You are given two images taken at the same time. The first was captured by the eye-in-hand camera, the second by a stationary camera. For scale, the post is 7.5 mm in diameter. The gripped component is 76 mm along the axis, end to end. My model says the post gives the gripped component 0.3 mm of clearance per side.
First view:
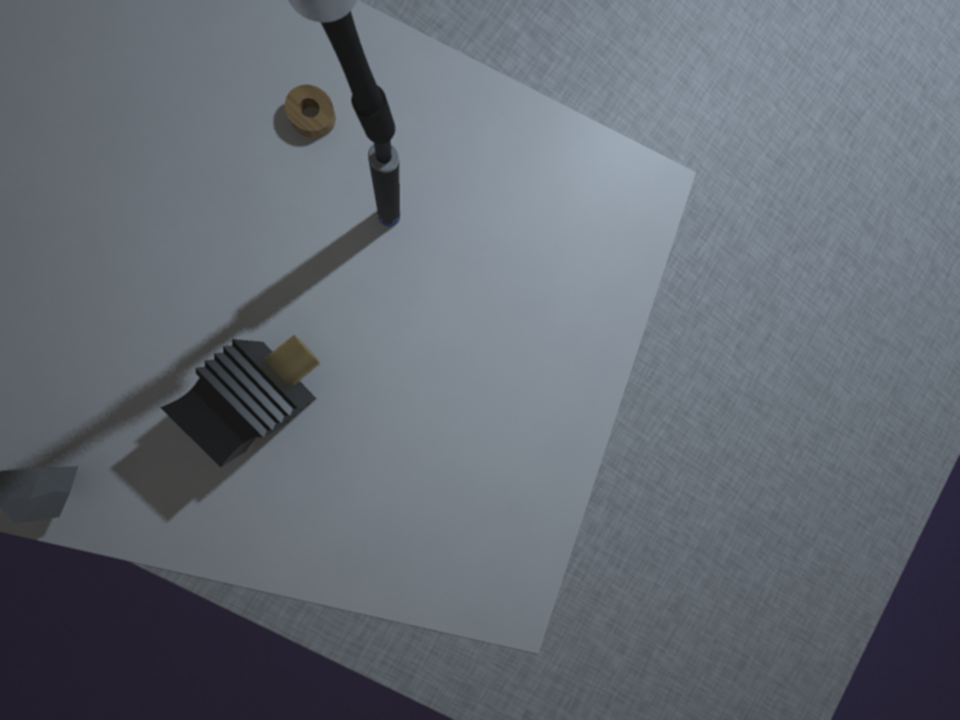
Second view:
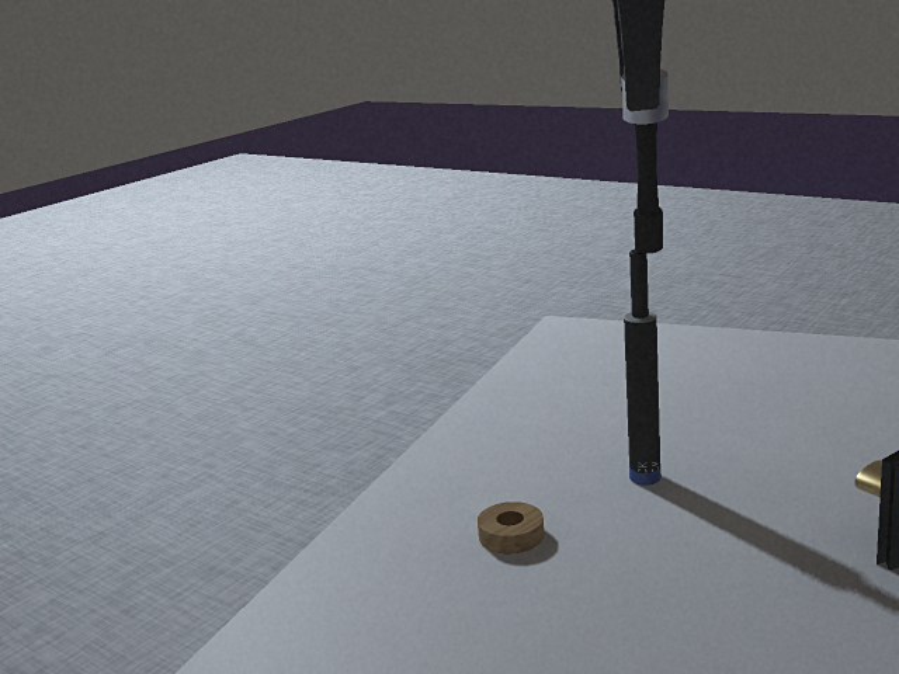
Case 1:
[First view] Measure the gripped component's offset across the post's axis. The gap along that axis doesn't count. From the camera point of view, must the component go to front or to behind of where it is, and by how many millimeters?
To behind, 4.7 mm
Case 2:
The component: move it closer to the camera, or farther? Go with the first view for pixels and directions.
Farther
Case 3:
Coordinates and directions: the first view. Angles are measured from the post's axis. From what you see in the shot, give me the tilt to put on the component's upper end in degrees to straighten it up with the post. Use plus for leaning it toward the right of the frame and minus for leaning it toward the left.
10°
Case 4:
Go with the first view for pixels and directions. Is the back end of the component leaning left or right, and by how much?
Left, 10°
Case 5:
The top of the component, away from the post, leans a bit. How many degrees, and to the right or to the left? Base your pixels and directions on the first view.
10° to the left
